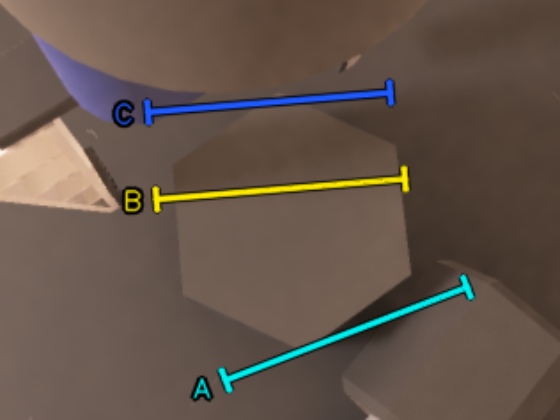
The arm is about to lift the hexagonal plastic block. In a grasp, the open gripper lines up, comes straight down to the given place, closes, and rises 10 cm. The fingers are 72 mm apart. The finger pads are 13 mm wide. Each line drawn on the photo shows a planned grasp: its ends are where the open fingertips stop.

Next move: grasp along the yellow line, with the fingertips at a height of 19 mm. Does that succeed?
Yes.
